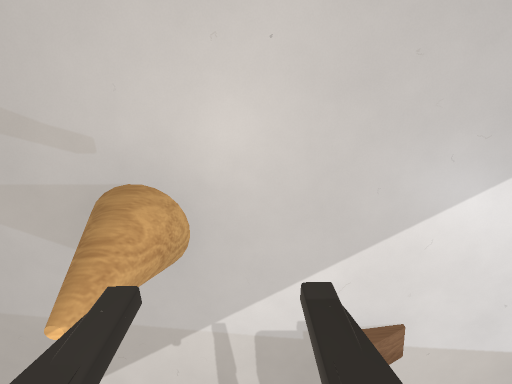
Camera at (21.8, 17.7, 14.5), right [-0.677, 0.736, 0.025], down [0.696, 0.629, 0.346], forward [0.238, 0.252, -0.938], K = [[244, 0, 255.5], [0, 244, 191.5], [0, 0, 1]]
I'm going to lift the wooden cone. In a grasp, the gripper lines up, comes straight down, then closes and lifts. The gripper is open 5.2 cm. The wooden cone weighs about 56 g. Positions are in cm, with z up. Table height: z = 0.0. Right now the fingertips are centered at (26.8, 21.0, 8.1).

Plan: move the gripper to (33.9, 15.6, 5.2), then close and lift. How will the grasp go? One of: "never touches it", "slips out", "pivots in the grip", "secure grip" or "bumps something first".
bumps something first

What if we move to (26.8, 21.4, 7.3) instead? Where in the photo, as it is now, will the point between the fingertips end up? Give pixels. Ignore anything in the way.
(233, 283)

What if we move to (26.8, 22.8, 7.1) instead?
(260, 298)

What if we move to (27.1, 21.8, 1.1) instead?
(240, 218)
